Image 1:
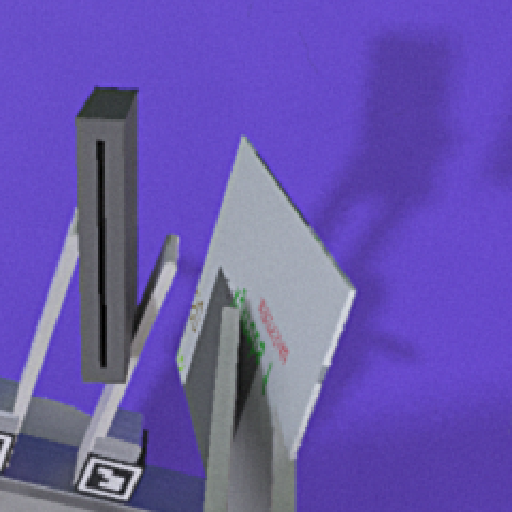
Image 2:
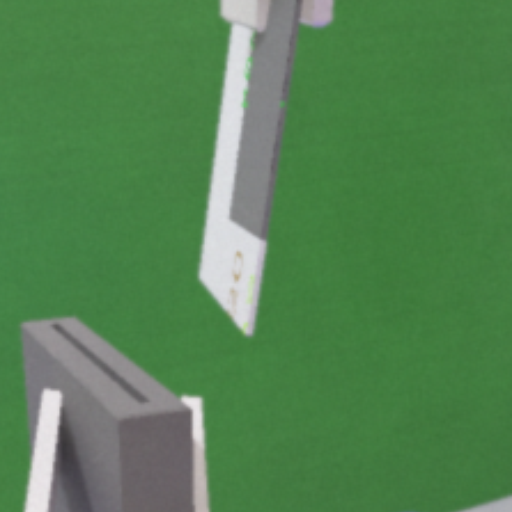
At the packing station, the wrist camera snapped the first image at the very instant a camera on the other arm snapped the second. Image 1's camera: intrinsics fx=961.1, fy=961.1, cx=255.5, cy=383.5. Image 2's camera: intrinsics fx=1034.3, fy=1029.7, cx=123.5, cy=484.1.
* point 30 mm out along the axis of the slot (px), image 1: (85, 310)
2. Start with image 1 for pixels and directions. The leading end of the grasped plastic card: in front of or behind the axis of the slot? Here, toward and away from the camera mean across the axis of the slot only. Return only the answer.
in front
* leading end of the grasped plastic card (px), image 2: (221, 303)
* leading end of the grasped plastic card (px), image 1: (209, 252)
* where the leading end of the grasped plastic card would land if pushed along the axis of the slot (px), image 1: (209, 244)
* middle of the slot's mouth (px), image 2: (92, 357)
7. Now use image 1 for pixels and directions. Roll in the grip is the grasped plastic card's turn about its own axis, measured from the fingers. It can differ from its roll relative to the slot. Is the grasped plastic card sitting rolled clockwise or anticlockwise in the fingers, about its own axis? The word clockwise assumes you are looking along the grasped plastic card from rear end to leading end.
clockwise
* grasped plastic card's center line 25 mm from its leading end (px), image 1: (226, 296)
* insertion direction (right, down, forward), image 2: [0.04, 0.93, 0.37]
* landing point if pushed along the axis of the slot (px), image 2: (222, 335)
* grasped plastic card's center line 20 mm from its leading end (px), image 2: (238, 183)
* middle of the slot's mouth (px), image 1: (101, 260)
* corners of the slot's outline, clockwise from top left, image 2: (50, 325), (59, 324), (149, 400), (138, 402)
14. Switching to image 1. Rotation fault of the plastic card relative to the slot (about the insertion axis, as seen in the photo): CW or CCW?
CW
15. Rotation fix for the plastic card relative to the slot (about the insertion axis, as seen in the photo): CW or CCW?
CCW
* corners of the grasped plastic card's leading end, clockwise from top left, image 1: (240, 141), (244, 142), (181, 354), (177, 353)
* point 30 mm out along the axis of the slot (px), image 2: (82, 166)
